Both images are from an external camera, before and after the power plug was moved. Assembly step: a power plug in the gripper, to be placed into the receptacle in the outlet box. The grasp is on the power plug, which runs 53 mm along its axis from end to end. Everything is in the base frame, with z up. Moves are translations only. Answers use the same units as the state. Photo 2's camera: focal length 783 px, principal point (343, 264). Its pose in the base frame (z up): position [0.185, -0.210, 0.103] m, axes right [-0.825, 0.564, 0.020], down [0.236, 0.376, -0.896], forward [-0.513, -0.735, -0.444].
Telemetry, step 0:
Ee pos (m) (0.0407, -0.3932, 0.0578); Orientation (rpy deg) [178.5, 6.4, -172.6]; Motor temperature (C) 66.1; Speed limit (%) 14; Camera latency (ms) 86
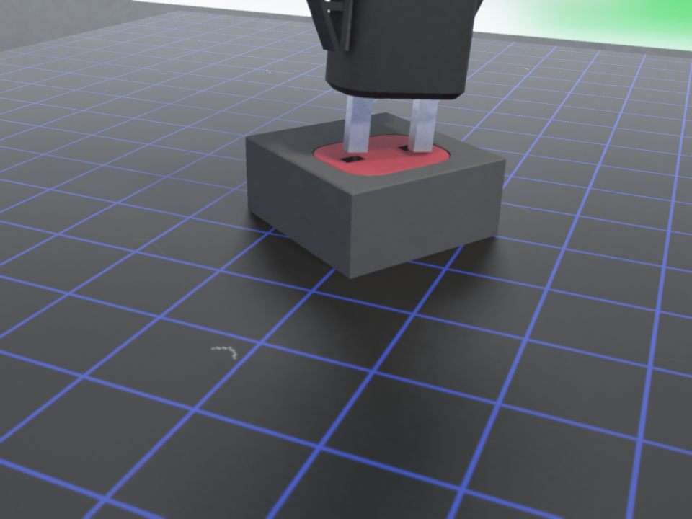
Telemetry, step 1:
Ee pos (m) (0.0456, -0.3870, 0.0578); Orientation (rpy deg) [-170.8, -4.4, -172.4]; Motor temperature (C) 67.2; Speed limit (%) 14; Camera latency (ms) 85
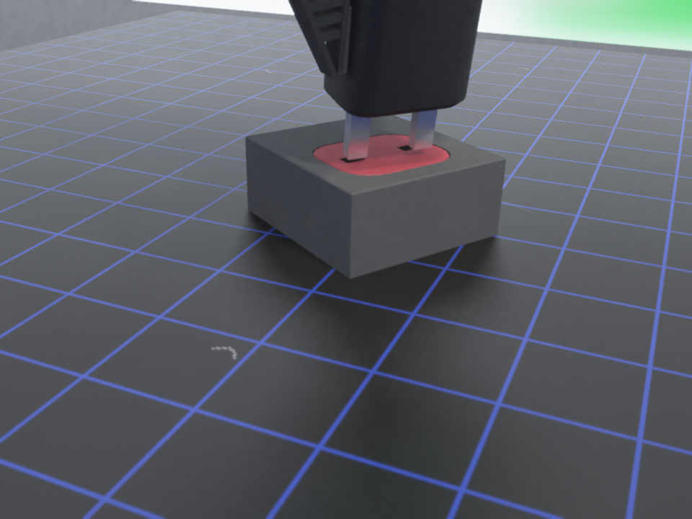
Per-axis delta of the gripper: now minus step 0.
(0.0049, 0.0062, 0.0000)
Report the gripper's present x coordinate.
0.0456 m
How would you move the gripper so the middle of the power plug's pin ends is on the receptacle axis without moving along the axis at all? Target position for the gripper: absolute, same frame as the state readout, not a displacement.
(0.0442, -0.3920, 0.0578)
